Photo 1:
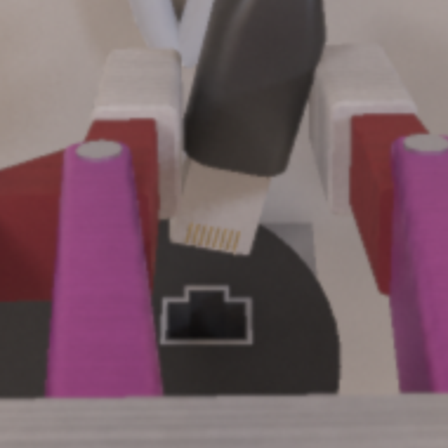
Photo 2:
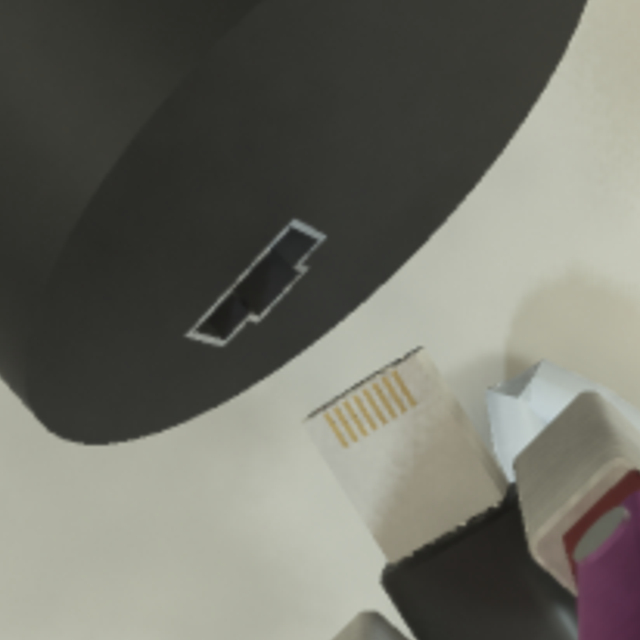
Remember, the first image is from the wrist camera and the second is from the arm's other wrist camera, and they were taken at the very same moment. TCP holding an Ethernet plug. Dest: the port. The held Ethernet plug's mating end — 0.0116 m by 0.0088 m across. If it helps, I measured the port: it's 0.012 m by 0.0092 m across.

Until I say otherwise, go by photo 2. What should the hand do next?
Tilt the Ethernet plug's tail end 11° right and 17° towards the camera, pivoting on its tip. Move the Ethernet plug 0.8 mm left and 7.2 mm towards the camera. Then push it straight in.
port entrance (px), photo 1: [206, 321]
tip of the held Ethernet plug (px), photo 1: [208, 236]
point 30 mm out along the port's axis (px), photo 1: [202, 179]
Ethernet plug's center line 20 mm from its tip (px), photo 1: [241, 119]
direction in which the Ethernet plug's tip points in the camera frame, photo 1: [-0.22, 0.89, 0.41]
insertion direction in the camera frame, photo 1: [0.04, 0.77, 0.63]
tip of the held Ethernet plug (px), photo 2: [362, 382]
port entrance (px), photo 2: [256, 284]
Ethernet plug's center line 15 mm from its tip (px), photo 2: [452, 526]
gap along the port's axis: 10.5 mm
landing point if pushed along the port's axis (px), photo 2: [283, 299]
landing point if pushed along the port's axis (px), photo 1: [209, 281]
